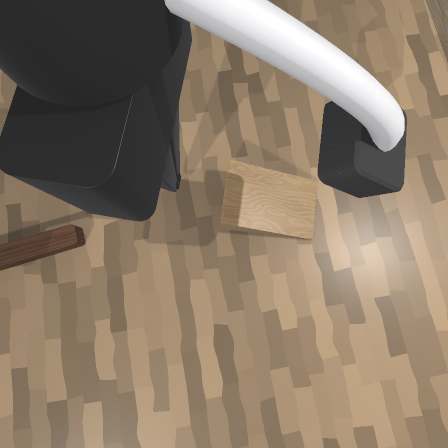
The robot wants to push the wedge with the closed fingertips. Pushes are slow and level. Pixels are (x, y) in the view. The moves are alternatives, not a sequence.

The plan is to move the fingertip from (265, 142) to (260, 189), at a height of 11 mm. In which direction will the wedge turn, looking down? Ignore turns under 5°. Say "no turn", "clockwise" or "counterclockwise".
no turn

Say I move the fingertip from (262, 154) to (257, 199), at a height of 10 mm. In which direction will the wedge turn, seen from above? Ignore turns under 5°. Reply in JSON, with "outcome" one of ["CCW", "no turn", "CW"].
{"outcome": "no turn"}

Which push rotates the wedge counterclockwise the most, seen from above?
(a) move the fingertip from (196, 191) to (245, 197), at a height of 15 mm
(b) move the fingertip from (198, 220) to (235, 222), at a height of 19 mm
(b)

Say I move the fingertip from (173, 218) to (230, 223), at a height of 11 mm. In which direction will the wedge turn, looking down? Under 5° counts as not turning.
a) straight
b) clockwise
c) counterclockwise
c

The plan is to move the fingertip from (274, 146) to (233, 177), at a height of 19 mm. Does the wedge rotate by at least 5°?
Yes

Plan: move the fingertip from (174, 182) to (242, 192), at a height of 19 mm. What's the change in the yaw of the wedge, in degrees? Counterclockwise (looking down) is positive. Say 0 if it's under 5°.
0

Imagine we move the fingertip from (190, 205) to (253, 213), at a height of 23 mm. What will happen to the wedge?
It slides, and turns counterclockwise by about 15° (seen from above).

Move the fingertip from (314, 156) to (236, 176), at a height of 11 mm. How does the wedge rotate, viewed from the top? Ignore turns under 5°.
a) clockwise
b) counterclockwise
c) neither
b
